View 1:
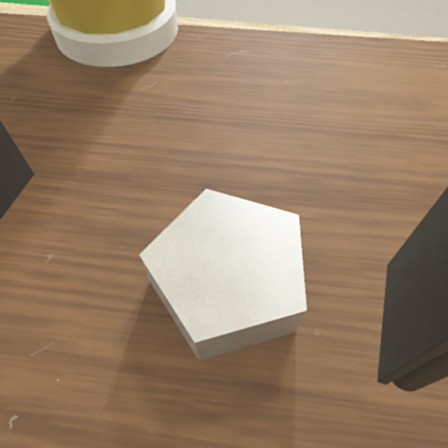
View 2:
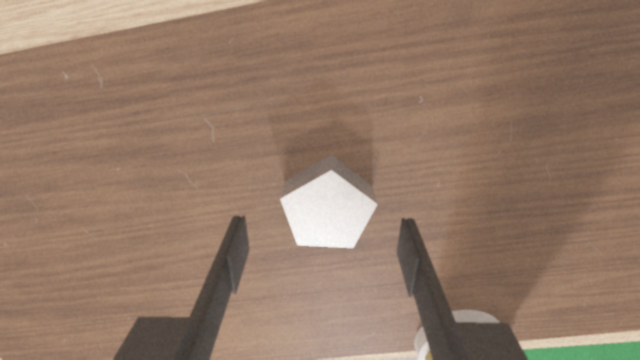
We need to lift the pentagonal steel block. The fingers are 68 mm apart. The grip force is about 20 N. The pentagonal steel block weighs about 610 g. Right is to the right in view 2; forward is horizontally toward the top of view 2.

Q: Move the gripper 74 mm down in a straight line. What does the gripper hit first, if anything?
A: Nothing
